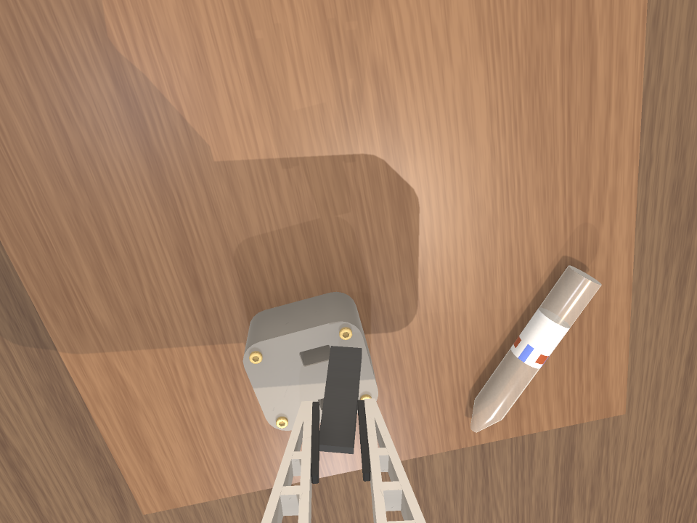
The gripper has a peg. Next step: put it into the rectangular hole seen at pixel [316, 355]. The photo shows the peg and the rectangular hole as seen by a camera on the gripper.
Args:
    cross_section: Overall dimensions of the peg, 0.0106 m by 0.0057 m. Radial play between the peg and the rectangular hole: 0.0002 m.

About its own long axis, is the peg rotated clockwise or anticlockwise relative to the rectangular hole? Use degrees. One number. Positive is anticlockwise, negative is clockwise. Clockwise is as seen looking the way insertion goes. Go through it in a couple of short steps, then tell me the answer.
Across its leading end, its midline runs from (331, 349) to (361, 352)
Matched to the rectangular hole, that would run from (331, 351) to (361, 350)
So it's rolled about 13° clockwise
=> -13
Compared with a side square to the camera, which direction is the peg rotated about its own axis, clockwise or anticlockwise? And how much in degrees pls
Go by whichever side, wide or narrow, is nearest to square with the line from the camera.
Anticlockwise, 4 degrees
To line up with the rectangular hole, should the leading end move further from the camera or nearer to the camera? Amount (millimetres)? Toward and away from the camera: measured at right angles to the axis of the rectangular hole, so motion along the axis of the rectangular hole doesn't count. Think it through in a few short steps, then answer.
Leading end at (346, 351), rectangular hole at (316, 355)
Gap along the axis ≈ 8.3 mm
Pushed straight in, it lands at (344, 338)
Its miss has a component of 14.8 px nearer to the camera
Scale that way ≈ 2.36 px/mm
Offset = 14.8 / 2.36 = 6.3 mm
=> Further, 6.3 mm
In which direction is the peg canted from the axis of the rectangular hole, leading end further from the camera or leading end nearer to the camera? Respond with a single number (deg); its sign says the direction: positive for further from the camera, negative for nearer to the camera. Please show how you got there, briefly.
If it were straight, the peg would be seen about 34° from end-on
It's seen about 61° from end-on
Its tail end leans 61 - 34 = 27° further from the camera, so its leading end points nearer to the camera
=> -27
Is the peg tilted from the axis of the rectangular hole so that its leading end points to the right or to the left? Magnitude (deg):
Right, 11 degrees
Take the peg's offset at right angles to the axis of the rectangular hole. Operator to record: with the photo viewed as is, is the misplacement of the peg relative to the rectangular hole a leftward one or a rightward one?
Rightward
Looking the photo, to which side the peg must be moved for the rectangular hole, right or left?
Left
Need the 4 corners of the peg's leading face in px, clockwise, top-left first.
(330, 345), (361, 348), (362, 356), (331, 354)
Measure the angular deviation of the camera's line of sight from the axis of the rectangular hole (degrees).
34 degrees
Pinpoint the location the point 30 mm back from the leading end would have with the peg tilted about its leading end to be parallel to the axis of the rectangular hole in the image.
(355, 409)
